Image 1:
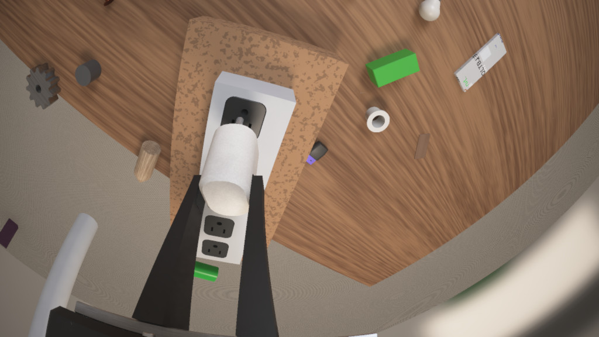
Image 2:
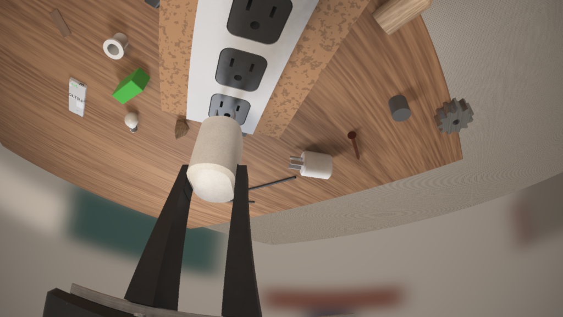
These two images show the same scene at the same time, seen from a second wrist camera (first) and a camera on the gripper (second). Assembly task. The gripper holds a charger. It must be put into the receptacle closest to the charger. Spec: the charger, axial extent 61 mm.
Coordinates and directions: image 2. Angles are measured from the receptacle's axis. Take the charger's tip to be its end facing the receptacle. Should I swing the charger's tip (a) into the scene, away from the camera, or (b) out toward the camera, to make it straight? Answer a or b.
b
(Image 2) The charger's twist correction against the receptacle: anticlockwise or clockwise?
The twist correction is clockwise.
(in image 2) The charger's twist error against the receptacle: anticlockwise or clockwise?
The twist error is anticlockwise.
